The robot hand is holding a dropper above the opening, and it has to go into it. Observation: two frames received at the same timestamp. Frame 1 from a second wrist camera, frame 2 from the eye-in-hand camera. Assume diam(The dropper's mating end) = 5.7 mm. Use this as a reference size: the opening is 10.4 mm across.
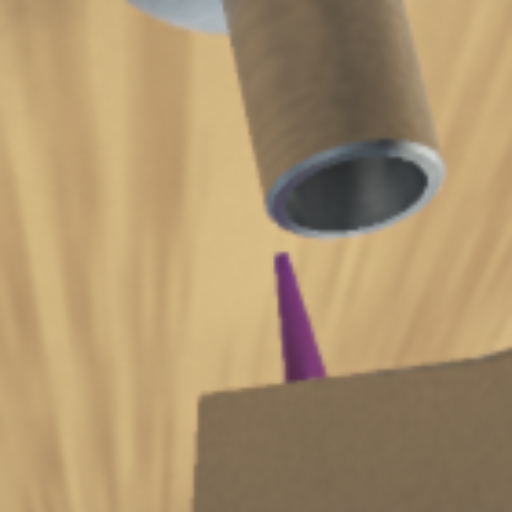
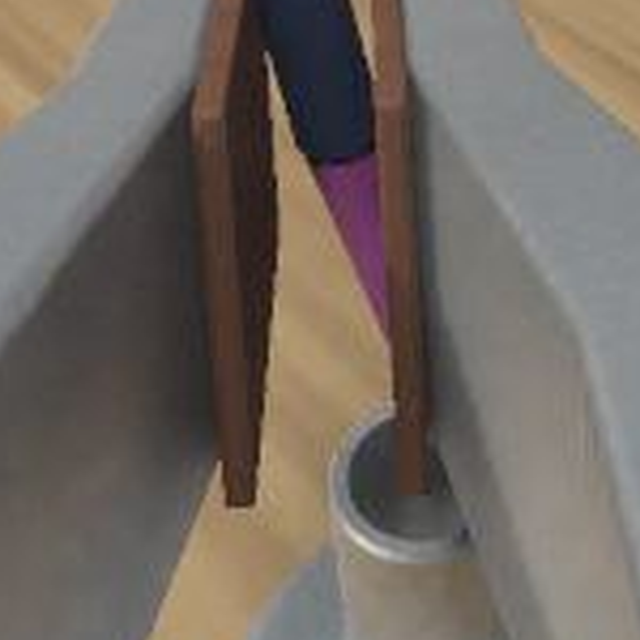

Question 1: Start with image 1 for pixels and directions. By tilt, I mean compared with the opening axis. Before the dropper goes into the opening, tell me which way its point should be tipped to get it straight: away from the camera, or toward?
Away
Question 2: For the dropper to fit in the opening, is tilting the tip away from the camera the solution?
Yes
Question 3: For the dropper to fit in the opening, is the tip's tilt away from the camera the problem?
No
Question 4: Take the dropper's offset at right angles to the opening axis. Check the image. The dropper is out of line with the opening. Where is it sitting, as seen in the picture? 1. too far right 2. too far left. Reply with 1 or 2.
2
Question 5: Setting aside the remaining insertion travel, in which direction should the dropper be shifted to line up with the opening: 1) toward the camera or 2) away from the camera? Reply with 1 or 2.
1
